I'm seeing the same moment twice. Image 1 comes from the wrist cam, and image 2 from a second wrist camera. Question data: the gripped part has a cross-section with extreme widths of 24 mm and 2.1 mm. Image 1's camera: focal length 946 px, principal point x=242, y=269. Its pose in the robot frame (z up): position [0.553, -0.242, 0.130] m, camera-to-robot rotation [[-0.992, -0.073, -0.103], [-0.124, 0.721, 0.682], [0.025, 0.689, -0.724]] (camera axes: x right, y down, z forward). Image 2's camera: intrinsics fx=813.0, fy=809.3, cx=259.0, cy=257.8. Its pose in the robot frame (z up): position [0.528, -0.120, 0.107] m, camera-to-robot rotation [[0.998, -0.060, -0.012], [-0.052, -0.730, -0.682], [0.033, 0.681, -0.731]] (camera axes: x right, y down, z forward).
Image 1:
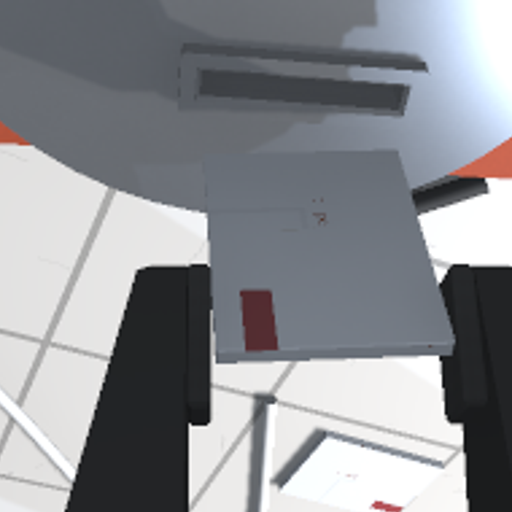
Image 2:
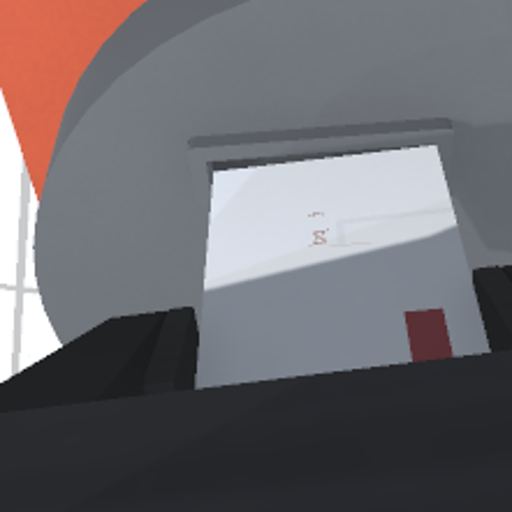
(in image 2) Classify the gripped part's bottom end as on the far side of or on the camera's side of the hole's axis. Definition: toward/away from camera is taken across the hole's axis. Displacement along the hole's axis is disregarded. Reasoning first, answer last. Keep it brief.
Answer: Image 2: leading end at x=324, y=165, hole at x=320, y=169
Image 1: leading end at x=300, y=157, hole at x=302, y=93
Let g be the gap along the axis, d the offset away from image 2's camera, and s the offset to the right in image 2
s ≈ 0.4 mm
In image 2 it looks -0.4 mm out along the axis: 0.6 g + 0.8 d = -0.4
In image 1 it looks 7.8 mm out along the axis: 0.55 g - 0.83 d - 0.13 s = 7.8
Solving: g = 6.3 mm, d = -5.3 mm
Answer: camera's side
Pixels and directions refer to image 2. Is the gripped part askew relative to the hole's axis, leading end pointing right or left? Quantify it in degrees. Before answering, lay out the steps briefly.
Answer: Leading end at x=324, y=165
20 mm back along its center line: x=334, y=296
If it were straight, that would be at x=344, y=296
The difference has a component of 9.1 px left
At about 11.1 px/mm, that's 9.1 / 11.1 = 0.8 mm
Its rear end leans asin(0.8 / 20) = 2° that way, so its leading end points right
Answer: 2° right
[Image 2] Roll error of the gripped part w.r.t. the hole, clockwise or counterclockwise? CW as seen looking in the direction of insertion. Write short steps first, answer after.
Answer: Across its leading end, its midline runs from x=215, y=178 to x=436, y=151
Matched to the hole, that would run from x=214, y=170 to x=435, y=159
So it's rolled about 5° counterclockwise
Answer: counterclockwise
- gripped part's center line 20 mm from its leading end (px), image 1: x=320, y=270
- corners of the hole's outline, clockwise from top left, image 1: x=201, y=72, x=405, y=88, x=399, y=113, x=199, y=97
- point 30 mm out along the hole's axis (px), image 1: x=323, y=256
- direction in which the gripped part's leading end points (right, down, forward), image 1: [-0.07, -0.70, 0.72]
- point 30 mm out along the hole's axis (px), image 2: x=349, y=365
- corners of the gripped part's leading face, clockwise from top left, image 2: x=213, y=170, x=436, y=143, x=436, y=159, x=217, y=185
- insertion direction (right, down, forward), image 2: [-0.03, -0.68, 0.73]
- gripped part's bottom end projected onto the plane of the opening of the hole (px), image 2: x=319, y=132
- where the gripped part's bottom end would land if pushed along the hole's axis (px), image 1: x=297, y=128
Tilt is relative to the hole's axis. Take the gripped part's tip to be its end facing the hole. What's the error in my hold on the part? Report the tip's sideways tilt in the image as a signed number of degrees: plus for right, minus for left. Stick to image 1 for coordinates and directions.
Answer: -2°
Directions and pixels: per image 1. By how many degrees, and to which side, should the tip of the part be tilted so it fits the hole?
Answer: 2° to the right
